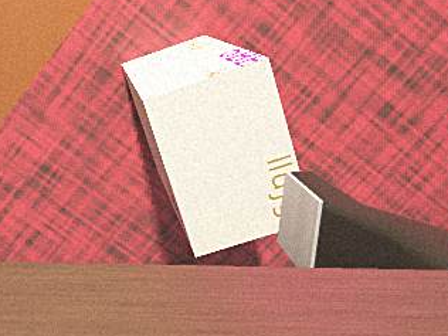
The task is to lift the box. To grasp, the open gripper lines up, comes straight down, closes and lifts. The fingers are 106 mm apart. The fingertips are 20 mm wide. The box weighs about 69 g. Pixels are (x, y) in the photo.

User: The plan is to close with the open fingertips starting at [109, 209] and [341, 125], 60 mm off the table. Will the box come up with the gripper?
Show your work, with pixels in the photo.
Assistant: Way in: clear.
The fingers overlap it by 24 mm from their tips.
Width at the pads: 47 mm
Once gripped, the pads press on it head-on.
Weight: about 69 g
Center of mass: [200, 128], 14 mm horizontally from the middle of where it's gripped
The pads can hold that.
Answer: Yes
